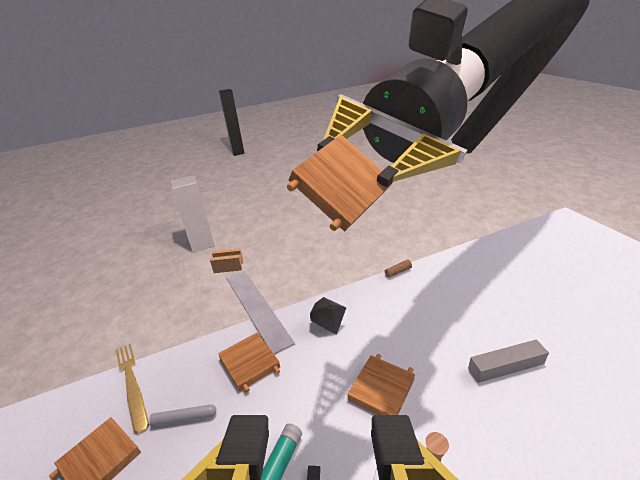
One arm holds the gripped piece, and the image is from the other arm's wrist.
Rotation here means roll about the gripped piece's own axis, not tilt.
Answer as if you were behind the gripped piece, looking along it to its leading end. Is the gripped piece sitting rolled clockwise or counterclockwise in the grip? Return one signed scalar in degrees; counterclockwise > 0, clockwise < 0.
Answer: 18
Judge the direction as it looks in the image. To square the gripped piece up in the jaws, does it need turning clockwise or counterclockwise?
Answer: Counterclockwise
